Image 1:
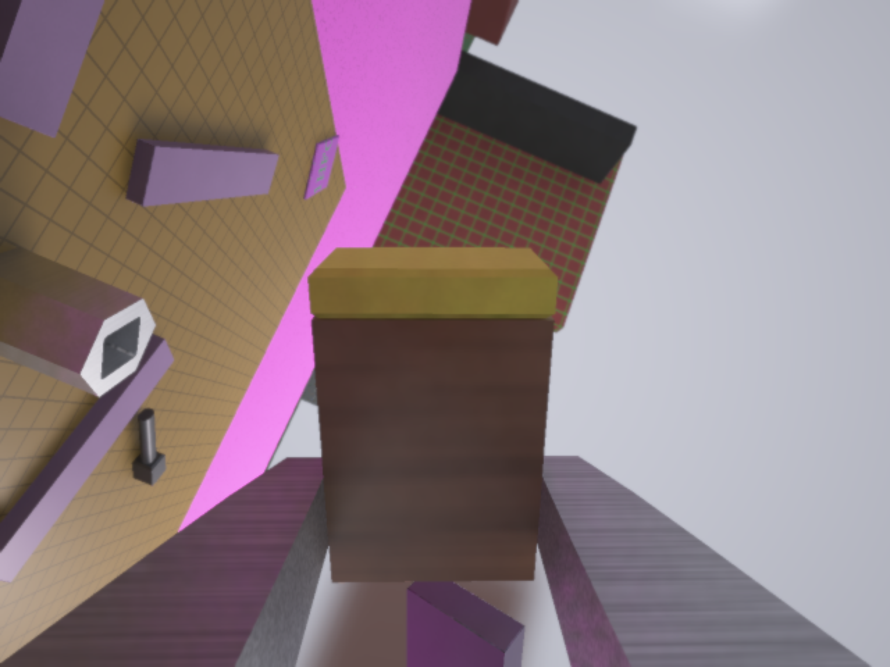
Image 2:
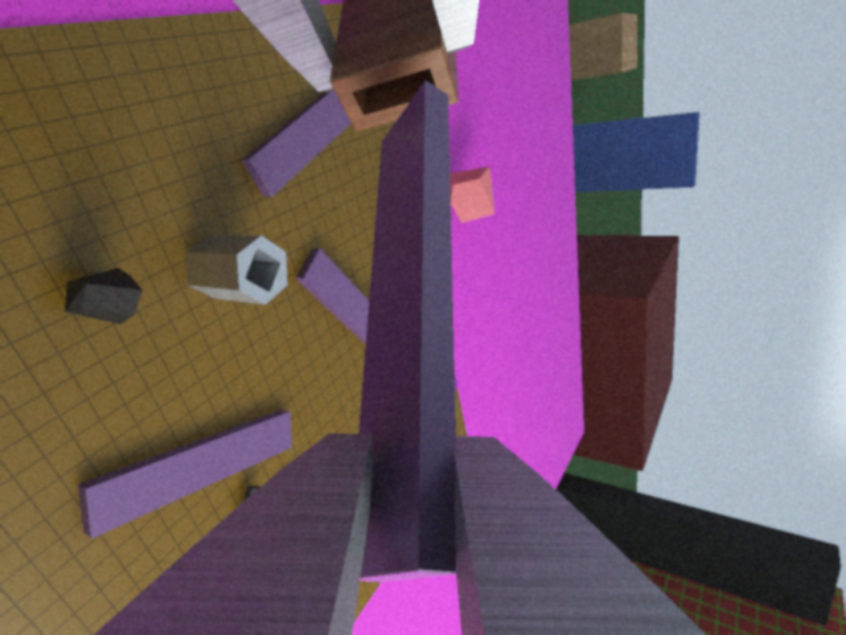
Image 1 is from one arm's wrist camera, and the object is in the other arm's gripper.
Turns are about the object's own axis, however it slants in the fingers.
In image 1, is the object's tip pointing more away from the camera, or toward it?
toward
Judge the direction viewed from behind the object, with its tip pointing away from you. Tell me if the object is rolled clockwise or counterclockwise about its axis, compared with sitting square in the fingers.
clockwise
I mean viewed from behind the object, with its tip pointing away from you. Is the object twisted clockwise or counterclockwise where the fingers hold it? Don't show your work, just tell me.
clockwise
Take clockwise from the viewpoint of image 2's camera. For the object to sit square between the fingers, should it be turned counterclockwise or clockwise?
counterclockwise
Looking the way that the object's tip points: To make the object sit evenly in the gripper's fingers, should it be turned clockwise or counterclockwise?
counterclockwise
